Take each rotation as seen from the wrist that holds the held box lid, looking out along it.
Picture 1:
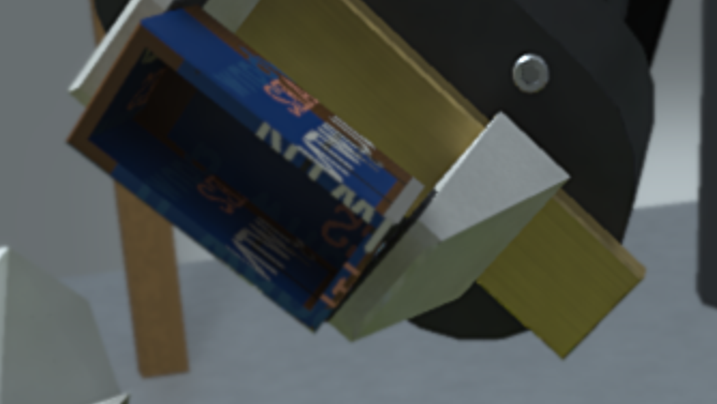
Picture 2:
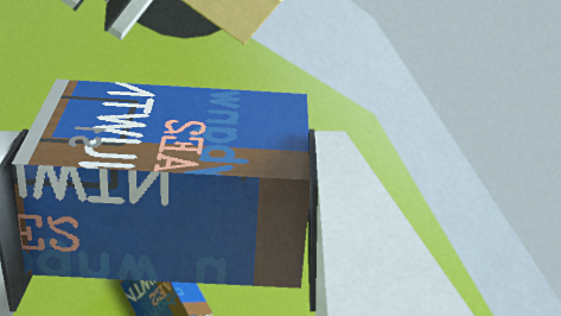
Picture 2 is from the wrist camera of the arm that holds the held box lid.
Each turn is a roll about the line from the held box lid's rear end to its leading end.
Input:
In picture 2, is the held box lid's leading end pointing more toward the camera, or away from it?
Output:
Away
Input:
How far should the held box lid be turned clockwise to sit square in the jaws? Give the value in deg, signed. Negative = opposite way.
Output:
-3.9
